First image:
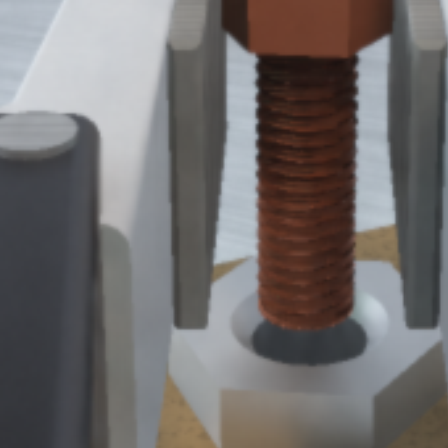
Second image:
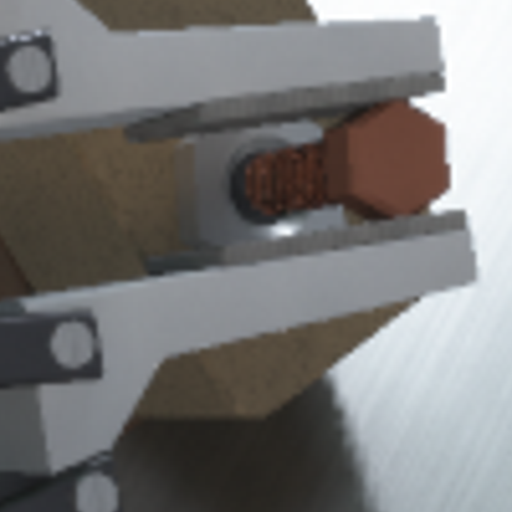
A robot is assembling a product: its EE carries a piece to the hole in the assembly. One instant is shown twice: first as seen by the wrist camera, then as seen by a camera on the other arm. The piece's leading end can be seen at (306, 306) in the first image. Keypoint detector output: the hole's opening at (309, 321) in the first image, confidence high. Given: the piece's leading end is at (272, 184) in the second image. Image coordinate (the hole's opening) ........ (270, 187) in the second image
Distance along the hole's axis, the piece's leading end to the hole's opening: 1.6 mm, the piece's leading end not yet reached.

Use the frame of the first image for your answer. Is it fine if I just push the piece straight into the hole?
Yes. It's lined up and straight, so push it straight in.
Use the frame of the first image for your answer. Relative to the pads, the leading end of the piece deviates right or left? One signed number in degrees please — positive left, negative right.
0
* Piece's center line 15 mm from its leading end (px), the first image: (306, 135)
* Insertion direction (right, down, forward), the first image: [-0.01, 0.95, 0.32]
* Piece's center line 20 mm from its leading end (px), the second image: (355, 167)
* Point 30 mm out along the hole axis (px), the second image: (397, 161)
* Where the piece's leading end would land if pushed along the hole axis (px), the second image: (266, 185)
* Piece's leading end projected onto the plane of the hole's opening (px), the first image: (305, 324)
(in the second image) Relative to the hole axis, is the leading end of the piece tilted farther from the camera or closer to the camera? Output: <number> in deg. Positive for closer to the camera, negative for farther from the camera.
0
